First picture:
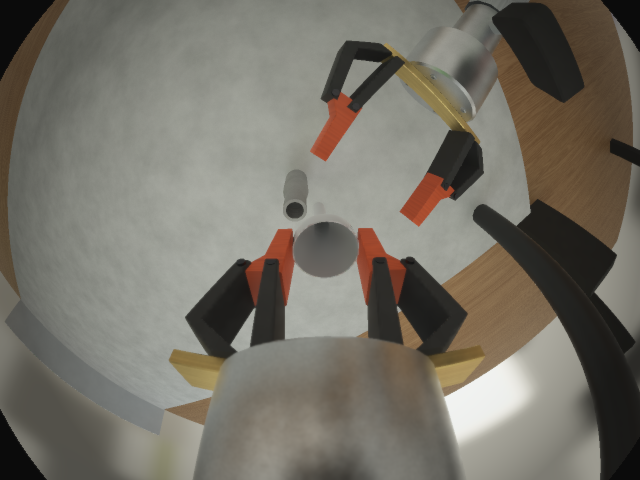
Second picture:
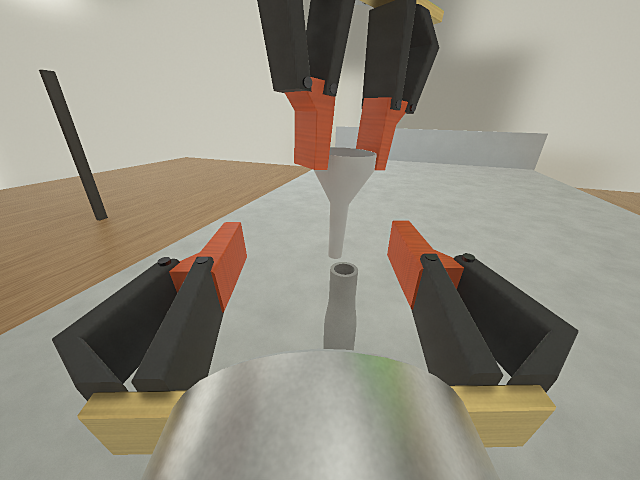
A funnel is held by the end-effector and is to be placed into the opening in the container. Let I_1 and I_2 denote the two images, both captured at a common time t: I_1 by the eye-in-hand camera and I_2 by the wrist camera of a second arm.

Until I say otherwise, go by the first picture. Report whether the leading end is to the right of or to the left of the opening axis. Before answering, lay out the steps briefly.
Leading end at (318,207), opening at (294,210)
Gap along the axis ≈ 26.7 mm
Pushed straight in, it lands at (316,197)
Its miss has a component of 22.4 px to the right
Scale that way ≈ 1.0 px/mm
Offset = 22.4 / 1.0 = 22.4 mm
Answer: Right

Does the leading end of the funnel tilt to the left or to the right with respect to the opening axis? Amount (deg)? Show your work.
Leading end at (318,207)
50 mm back along its center line: (322,232)
If it were straight, that would be at (324,234)
The difference has a component of 1.1 px to the left
At about 1.44 px/mm, that's 1.1 / 1.44 = 0.8 mm
Its rear end leans asin(0.8 / 50) = 1° that way, so its leading end points to the right
Answer: Right, 1°

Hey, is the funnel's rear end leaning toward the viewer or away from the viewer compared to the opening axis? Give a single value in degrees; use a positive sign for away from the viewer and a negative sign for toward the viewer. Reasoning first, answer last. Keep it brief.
Leading end at (318,207)
50 mm back along its center line: (322,232)
If it were straight, that would be at (324,234)
The difference has a component of 2.2 px toward the viewer
At about 1.27 px/mm, that's 2.2 / 1.27 = 1.7 mm
Its rear end leans asin(1.7 / 50) = 2° that way, so its leading end points away from the viewer
Answer: -2

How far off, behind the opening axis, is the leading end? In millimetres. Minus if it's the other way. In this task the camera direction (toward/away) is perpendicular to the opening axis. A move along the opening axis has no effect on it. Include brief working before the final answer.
The first picture: leading end at (318,207), opening at (294,210)
The second picture: leading end at (334,255), opening at (344,269)
Let g be the gap along the axis, d the offset away from the first picture's camera, and s the offset to the right in the first picture
s ≈ 22.5 mm
In the first picture it looks -3.5 mm out along the axis: 0.39 g + 0.92 d - 0.12 s = -3.5
In the second picture it looks 9.7 mm out along the axis: 0.85 g + 0.38 d - 0.36 s = 9.7
Solving: g = 26.3 mm, d = -12.0 mm
Answer: -12.0

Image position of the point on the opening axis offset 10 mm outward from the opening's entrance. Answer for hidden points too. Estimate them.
(294,214)

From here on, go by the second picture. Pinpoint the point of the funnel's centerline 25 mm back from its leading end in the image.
(337,225)

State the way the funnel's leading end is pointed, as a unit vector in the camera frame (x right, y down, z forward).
[-0.05, 0.89, 0.45]

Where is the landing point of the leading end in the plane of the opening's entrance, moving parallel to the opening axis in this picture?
(333,284)
